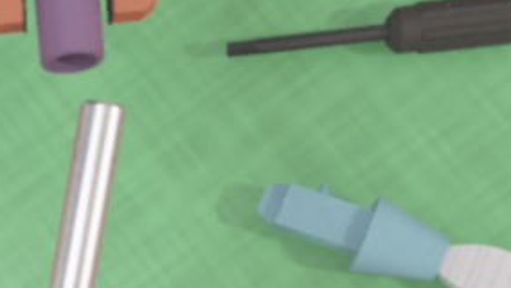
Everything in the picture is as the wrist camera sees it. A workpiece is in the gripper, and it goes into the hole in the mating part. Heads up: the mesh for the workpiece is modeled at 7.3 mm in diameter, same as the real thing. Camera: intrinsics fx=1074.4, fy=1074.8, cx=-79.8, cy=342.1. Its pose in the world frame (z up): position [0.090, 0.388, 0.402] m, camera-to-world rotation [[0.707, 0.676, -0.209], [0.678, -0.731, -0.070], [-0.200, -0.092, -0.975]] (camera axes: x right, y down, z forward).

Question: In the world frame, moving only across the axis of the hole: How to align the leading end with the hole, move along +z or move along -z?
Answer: -z
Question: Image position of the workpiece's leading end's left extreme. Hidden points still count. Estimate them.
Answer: (85, 101)
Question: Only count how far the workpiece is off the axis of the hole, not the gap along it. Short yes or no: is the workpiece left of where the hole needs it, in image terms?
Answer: No
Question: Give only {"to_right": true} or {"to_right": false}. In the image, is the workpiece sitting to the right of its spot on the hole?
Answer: {"to_right": true}
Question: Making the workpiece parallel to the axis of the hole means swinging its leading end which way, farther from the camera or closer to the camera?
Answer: Farther
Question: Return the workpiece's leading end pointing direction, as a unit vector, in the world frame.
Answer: [-0.53, 0.83, 0.16]
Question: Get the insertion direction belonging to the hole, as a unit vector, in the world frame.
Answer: [-0.74, 0.67, -0.01]
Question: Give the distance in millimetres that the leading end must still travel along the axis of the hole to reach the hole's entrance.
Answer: 8 mm
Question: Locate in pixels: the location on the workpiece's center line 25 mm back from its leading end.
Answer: (76, 261)
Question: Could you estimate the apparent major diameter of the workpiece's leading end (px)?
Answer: 38 px
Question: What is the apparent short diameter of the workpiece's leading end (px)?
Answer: 5 px
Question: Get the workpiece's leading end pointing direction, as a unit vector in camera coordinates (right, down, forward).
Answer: [0.16, -0.98, -0.11]
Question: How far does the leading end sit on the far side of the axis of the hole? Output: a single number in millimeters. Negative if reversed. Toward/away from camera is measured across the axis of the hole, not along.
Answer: -3
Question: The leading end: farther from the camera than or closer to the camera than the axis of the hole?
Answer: Closer
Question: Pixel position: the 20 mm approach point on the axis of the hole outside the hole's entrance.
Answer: (83, 184)
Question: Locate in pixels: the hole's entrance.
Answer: (72, 63)
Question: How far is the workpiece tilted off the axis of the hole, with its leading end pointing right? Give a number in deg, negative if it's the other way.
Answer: 15
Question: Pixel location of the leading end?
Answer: (103, 103)
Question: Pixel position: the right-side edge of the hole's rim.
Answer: (97, 59)
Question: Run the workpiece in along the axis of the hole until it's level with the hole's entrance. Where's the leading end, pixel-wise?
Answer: (99, 52)
